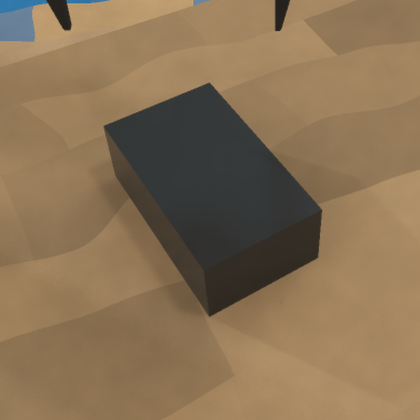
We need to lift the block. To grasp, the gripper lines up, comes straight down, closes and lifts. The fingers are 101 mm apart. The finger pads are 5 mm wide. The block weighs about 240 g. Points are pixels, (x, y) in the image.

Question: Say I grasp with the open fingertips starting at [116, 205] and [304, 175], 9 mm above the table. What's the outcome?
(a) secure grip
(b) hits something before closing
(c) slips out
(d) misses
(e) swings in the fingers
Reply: a
